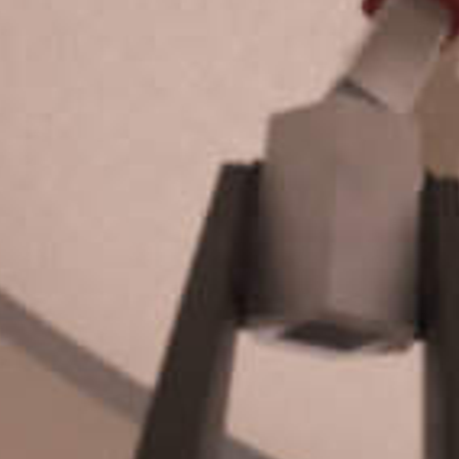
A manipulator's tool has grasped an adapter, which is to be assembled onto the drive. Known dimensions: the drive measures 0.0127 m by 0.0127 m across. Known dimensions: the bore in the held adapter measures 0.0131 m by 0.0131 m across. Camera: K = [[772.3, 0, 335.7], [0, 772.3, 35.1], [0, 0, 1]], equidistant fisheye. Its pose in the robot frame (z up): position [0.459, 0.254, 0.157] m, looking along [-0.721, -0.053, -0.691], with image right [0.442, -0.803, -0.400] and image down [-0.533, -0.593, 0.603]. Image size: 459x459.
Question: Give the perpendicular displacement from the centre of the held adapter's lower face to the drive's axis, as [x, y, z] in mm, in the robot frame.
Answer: [-1.7, -0.1, 0.0]
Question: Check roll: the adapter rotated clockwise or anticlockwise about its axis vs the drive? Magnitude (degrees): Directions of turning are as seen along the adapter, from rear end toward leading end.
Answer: 2° clockwise
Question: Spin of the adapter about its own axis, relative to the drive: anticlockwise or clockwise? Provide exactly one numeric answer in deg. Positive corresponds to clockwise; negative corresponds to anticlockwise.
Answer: 2
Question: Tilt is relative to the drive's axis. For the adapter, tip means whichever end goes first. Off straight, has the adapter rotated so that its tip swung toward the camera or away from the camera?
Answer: Toward the camera
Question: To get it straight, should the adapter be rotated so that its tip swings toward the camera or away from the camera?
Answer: Away from the camera
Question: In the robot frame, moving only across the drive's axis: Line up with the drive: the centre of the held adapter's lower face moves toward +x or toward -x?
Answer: -x
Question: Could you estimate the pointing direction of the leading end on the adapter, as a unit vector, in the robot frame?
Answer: [0.01, 0.38, -0.92]
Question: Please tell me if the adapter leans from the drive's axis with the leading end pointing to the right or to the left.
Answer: left
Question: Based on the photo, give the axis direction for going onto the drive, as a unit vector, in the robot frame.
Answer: [0.00, 0.00, -1.00]
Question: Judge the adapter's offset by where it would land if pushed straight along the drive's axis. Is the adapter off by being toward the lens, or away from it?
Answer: Toward the lens, 1.7 mm.
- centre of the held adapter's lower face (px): (344,138)
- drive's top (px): (357,114)
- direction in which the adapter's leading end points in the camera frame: [0.06, -0.79, 0.61]
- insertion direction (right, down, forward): [0.40, -0.60, 0.69]
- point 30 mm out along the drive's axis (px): (279,249)
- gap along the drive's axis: 7.1 mm
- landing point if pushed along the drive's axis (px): (361,110)
